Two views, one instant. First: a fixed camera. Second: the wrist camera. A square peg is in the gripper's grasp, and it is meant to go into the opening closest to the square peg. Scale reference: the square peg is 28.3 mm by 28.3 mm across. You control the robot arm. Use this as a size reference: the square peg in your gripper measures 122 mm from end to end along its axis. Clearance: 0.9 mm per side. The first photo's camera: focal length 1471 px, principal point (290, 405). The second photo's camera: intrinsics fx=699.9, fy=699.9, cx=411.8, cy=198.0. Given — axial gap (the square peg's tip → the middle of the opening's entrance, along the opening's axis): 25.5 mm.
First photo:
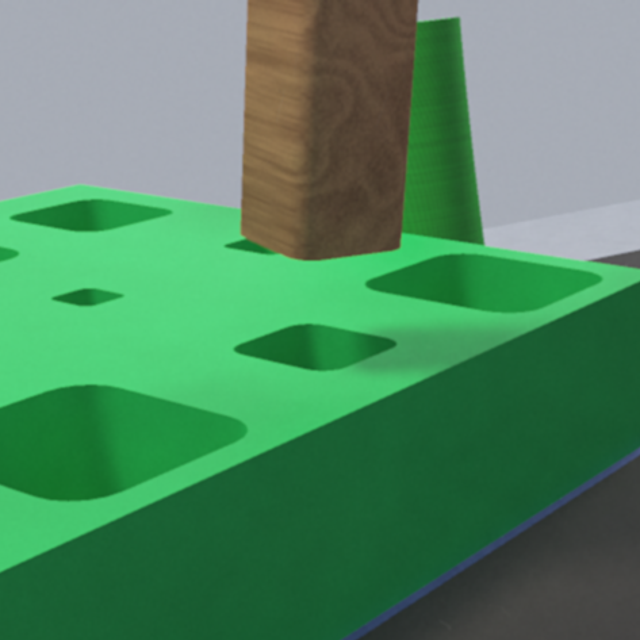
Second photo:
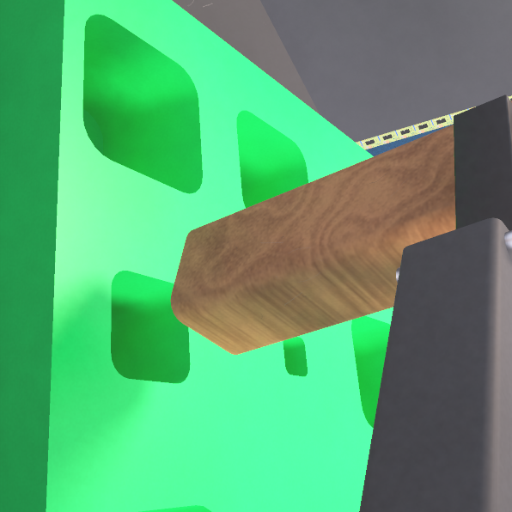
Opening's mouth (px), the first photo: (315, 346)
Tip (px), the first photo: (319, 239)
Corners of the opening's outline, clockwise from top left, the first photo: (221, 350), (303, 320), (407, 341), (328, 374)
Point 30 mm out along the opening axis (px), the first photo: (314, 215)
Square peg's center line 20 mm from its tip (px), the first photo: (324, 148)
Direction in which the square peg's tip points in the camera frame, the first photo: [-0.04, 0.93, 0.36]
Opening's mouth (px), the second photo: (152, 327)
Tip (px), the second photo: (216, 291)
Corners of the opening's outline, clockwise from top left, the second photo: (111, 265), (186, 287), (191, 385), (110, 376)
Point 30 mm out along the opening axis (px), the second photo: (239, 300)
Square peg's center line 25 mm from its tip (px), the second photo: (291, 265)
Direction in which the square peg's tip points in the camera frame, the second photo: [-0.87, 0.32, 0.38]
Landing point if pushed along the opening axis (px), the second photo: (142, 315)
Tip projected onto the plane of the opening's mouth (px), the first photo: (320, 352)

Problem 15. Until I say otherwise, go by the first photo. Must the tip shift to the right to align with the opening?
No

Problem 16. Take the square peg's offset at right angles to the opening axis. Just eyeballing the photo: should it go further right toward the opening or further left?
It should go further left.

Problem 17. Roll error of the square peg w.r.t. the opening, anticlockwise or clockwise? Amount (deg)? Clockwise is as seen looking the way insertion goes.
19° clockwise

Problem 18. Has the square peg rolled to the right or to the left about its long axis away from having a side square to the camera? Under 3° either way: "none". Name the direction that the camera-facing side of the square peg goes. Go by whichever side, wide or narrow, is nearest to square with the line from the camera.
Right

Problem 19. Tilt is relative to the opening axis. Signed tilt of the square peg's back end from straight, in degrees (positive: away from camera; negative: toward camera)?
-2°

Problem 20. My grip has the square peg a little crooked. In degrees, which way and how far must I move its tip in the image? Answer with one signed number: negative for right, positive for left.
-3°

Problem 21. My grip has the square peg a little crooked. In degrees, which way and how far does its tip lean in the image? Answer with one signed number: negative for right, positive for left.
3°

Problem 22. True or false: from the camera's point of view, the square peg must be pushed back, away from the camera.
True

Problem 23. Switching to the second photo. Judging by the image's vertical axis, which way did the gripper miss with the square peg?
Up
